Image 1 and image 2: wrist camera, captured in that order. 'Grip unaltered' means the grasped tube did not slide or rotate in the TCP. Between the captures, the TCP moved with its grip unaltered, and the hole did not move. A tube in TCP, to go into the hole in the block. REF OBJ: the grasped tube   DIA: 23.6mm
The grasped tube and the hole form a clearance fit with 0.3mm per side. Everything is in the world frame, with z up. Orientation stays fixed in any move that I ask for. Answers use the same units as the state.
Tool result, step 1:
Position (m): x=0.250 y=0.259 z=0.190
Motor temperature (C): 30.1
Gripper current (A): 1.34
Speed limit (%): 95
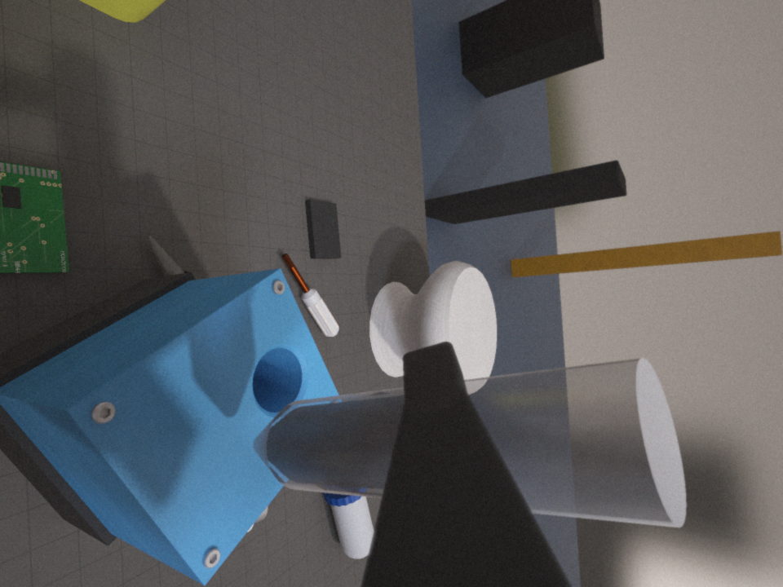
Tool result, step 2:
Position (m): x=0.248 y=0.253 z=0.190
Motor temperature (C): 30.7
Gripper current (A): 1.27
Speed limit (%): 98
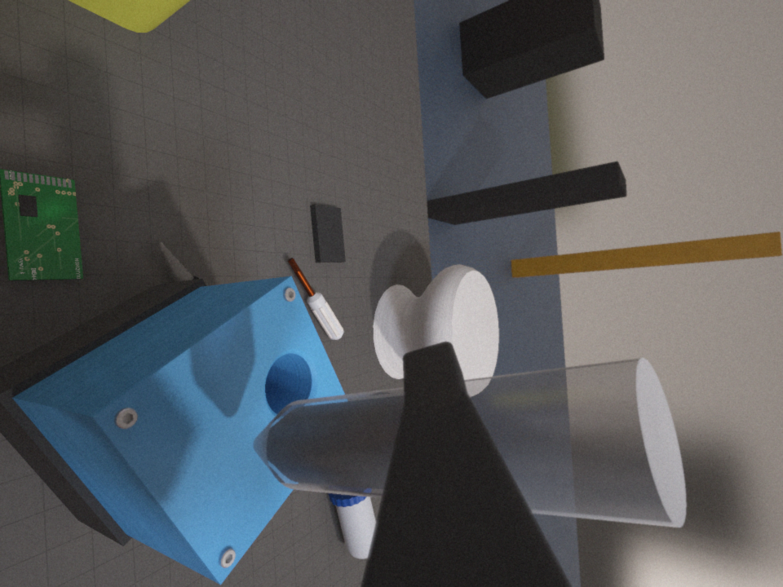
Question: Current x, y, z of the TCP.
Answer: x=0.248 y=0.253 z=0.190

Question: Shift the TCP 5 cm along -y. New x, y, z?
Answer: x=0.248 y=0.203 z=0.190
